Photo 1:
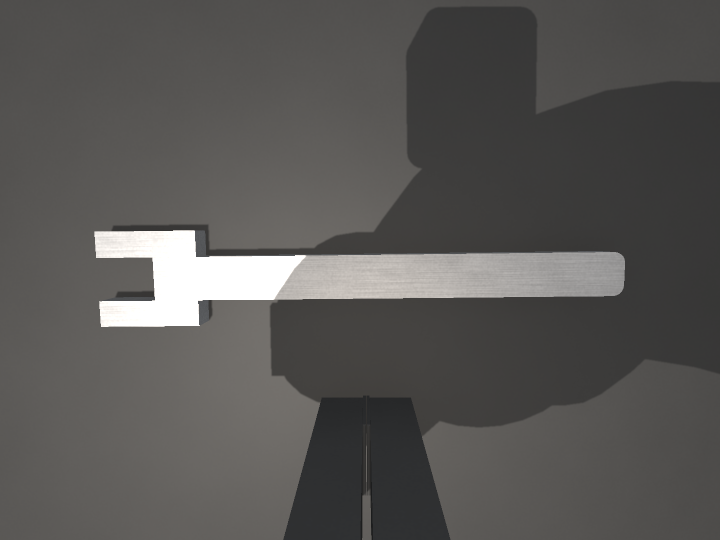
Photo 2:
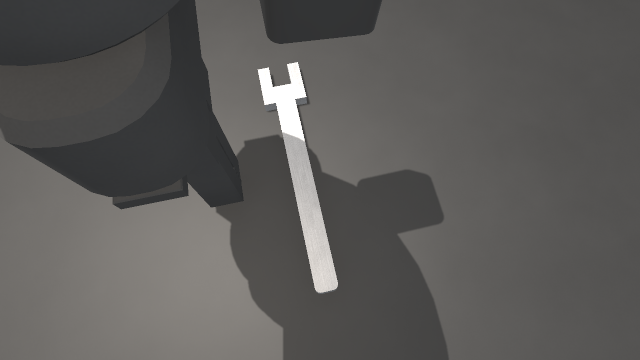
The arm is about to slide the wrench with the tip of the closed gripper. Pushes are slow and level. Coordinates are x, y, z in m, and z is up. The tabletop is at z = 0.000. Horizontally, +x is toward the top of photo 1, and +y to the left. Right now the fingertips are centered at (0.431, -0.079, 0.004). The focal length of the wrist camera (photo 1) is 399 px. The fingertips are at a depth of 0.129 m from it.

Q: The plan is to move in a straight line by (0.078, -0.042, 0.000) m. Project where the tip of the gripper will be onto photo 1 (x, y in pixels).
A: (504, 180)

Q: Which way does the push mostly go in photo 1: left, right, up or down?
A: up

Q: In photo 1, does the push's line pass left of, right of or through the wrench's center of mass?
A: Right of it

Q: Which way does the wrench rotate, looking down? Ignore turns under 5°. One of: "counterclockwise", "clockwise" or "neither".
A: counterclockwise
